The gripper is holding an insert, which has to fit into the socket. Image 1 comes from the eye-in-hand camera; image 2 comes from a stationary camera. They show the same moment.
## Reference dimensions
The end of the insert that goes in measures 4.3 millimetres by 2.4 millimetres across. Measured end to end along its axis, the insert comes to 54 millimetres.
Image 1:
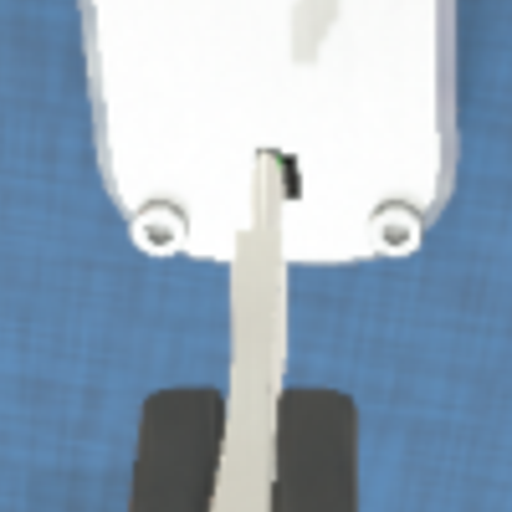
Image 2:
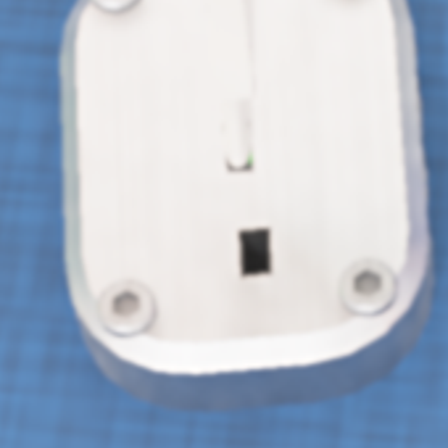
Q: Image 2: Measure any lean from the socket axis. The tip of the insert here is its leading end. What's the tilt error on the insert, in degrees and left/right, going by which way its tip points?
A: 4° left
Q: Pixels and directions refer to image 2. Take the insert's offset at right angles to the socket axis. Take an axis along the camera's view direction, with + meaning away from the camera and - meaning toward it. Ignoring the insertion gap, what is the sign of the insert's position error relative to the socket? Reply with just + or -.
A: +
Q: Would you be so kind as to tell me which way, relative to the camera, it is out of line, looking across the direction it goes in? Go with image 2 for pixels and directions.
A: Away from the camera
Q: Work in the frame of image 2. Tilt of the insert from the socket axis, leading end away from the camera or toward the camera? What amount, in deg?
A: 0°
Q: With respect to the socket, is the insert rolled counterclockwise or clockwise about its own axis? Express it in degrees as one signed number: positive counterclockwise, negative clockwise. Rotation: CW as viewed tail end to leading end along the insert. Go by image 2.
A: -2
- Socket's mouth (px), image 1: (284, 177)
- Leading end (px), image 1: (268, 166)
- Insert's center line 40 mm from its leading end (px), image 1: (250, 454)
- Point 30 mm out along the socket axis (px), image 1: (251, 376)
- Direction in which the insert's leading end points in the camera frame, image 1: [0.00, -0.55, 0.83]
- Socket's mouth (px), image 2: (255, 251)
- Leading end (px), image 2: (240, 152)
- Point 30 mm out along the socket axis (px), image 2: (220, 84)
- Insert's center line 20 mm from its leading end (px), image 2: (230, 34)
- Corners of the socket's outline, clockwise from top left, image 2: (237, 228), (270, 226), (273, 274), (239, 277)
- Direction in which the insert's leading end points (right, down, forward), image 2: [-0.06, 0.48, 0.87]
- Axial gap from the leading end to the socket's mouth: 8 mm
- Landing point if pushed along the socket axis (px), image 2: (248, 194)
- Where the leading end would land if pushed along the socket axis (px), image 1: (277, 120)
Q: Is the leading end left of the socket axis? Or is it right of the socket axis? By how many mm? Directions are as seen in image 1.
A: Left, 1 mm
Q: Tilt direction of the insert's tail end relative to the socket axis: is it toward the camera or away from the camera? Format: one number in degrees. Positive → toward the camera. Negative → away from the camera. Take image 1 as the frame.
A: +1
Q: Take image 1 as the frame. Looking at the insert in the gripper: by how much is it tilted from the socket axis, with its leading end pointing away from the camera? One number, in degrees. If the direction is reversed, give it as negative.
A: +1
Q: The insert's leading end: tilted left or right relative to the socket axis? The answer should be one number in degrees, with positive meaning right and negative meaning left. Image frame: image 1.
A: -3
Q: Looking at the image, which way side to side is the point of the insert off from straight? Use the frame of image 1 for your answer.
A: Left
